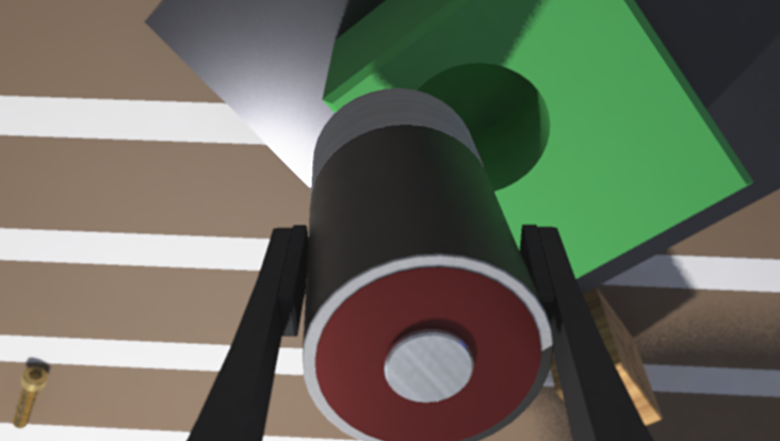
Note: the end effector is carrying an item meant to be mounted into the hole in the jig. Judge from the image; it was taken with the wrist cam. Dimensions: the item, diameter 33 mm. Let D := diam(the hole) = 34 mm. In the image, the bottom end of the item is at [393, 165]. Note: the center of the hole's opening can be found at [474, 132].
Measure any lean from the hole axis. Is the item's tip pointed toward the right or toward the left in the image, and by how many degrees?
Toward the left, 5.5°

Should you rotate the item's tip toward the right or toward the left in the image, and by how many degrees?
Toward the right, 5.5°

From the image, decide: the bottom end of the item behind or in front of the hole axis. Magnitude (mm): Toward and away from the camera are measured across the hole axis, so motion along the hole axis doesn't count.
In front, 6 mm

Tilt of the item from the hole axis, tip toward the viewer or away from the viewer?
Away

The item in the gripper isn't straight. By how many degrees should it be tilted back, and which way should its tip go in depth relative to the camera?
4.9°, tip toward the camera

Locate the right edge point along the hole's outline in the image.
[550, 126]

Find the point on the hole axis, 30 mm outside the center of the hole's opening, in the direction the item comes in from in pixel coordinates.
[486, 205]

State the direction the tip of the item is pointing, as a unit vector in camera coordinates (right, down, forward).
[-0.03, -0.46, 0.89]

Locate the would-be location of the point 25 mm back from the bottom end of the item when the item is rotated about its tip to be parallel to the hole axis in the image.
[391, 237]

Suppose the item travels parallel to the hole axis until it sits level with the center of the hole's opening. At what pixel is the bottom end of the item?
[394, 117]
